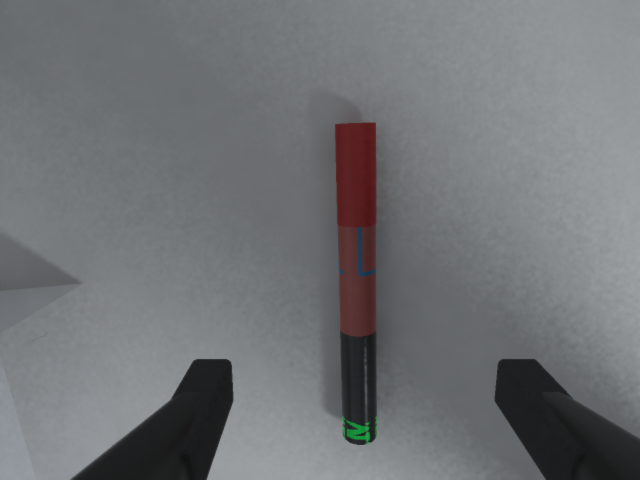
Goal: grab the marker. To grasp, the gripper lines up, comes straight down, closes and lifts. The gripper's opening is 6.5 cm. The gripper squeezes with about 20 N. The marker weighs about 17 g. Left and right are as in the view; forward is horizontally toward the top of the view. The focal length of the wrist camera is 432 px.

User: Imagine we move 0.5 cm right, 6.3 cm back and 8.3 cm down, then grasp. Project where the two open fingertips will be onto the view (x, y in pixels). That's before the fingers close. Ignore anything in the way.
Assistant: (284, 406) and (423, 406)

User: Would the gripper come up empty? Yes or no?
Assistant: No
